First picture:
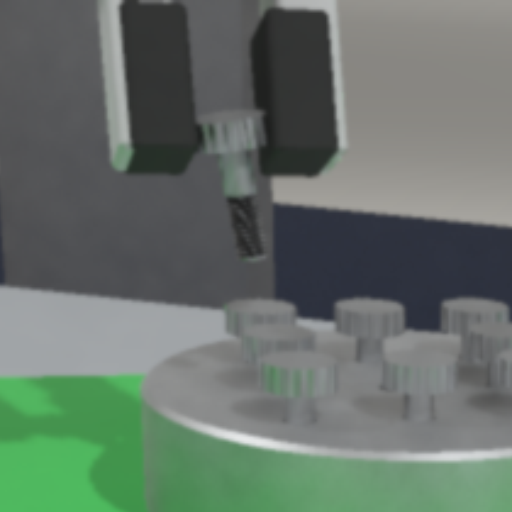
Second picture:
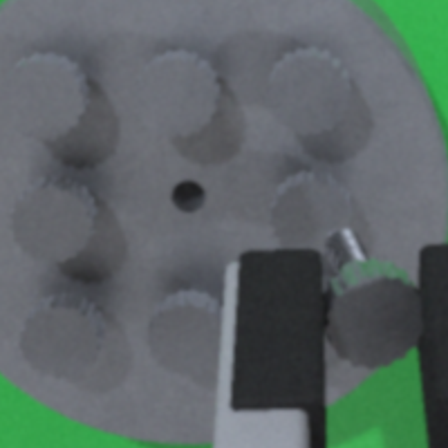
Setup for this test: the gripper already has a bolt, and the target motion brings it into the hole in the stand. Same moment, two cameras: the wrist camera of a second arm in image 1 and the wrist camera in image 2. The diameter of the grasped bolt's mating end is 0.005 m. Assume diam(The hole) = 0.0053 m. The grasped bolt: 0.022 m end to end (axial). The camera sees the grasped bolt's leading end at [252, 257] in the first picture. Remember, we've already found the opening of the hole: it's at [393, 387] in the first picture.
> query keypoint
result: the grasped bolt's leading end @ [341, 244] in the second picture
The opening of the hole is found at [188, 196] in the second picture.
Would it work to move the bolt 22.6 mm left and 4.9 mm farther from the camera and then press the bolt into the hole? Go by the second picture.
Not yet. Tilt the bolt's rear end 9.4° left, pivoting on its tip. Then make that move, and guide it straight in.
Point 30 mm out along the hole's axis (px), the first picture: [394, 205]
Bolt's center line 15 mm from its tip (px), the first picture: [234, 160]
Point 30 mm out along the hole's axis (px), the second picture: [162, 288]
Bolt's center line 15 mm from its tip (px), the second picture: [364, 296]
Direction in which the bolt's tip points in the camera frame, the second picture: [-0.18, -0.21, 0.96]
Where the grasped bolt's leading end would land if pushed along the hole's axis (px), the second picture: [338, 182]
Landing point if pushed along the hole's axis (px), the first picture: [255, 392]
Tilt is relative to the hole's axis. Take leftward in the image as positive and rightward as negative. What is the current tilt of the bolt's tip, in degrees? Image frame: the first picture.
-9.3°
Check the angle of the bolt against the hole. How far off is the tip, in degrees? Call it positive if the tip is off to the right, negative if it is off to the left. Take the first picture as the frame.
+9.3°
